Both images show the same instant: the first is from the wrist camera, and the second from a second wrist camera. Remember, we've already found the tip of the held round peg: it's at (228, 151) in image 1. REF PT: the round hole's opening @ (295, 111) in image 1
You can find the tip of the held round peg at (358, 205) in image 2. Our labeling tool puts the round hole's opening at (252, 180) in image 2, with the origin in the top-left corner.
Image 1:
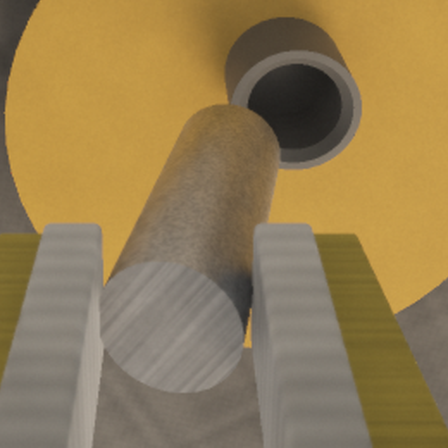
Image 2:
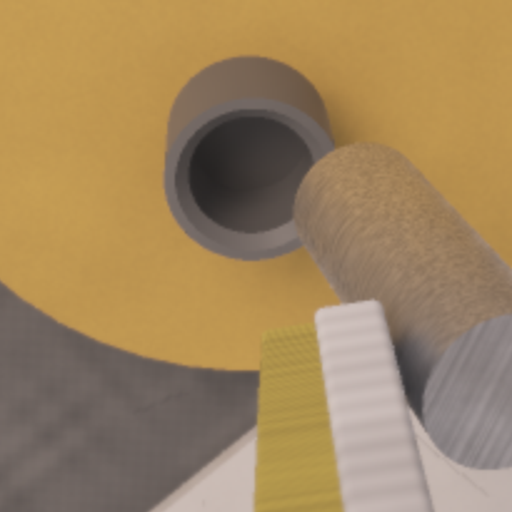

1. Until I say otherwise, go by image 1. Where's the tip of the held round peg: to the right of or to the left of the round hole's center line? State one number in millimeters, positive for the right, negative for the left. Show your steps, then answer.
Tip at (228, 151), round hole at (295, 111)
Gap along the axis ≈ 11.8 mm
Pushed straight in, it lands at (223, 113)
Its miss has a component of 70.8 px to the left
Scale that way ≈ 6.38 px/mm
Offset = 70.8 / 6.38 = 11.1 mm
So: -11.1
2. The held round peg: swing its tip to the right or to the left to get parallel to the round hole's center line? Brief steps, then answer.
Tip at (228, 151)
30 mm back along its center line: (184, 282)
If it were straight, that would be at (246, 296)
The difference has a component of 57.6 px to the left
At about 9.44 px/mm, that's 57.6 / 9.44 = 6.1 mm
Its back end leans asin(6.1 / 30) = 12° that way, so its tip points to the right
So: Left
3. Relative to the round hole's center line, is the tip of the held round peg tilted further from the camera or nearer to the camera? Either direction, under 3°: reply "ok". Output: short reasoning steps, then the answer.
Tip at (228, 151)
30 mm back along its center line: (184, 282)
If it were straight, that would be at (246, 296)
The difference has a component of 21.3 px nearer to the camera
At about 8.01 px/mm, that's 21.3 / 8.01 = 2.7 mm
Its back end leans asin(2.7 / 30) = 5° that way, so its tip points further from the camera
So: Further
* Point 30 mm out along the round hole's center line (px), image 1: (332, 226)
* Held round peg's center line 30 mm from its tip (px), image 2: (470, 347)
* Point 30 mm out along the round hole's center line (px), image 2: (262, 308)
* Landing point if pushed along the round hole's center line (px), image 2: (347, 162)
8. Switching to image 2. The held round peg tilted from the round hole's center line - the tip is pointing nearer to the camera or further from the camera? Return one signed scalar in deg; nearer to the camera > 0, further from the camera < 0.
2
